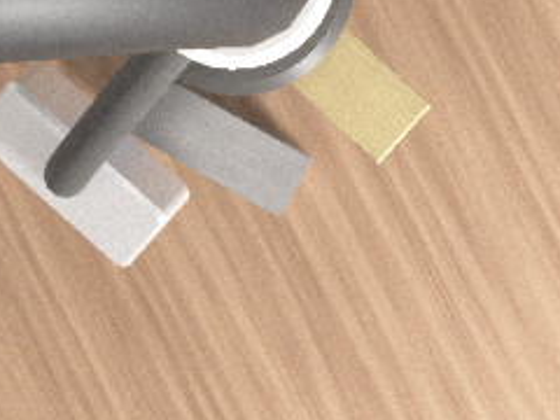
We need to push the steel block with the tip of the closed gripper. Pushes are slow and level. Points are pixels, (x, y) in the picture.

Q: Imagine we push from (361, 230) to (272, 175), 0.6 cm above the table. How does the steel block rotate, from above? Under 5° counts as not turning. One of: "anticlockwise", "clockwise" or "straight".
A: straight
